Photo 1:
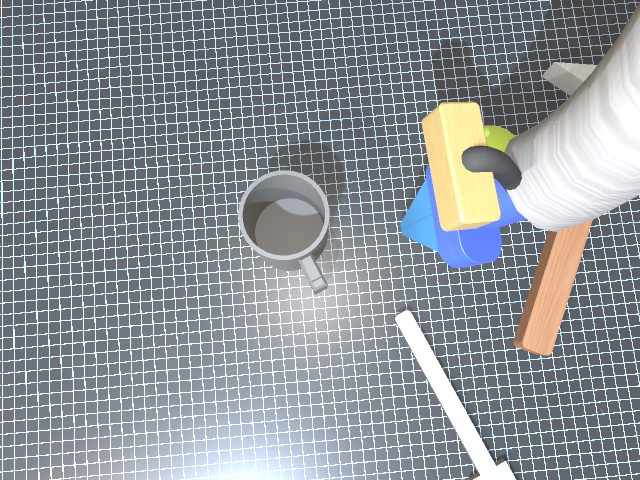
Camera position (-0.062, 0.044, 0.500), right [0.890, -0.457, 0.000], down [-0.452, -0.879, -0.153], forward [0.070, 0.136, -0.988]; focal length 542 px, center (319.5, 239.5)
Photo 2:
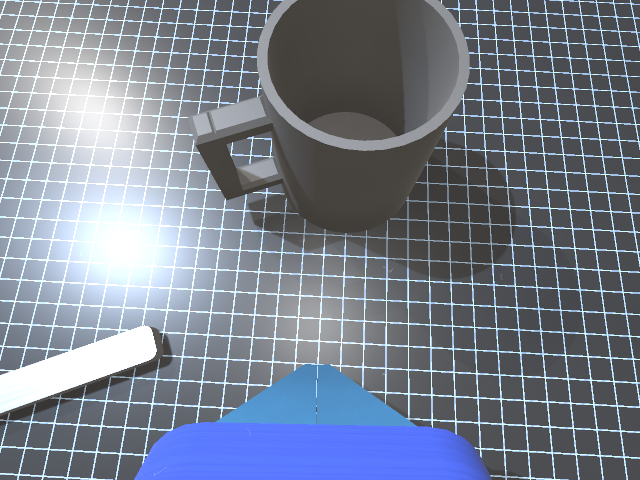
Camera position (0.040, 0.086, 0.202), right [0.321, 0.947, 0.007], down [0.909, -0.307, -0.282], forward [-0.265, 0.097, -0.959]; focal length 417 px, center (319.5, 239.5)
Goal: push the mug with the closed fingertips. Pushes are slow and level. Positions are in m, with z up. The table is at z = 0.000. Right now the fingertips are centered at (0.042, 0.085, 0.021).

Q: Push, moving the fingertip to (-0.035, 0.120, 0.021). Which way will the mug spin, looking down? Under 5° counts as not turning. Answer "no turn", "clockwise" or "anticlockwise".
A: no turn
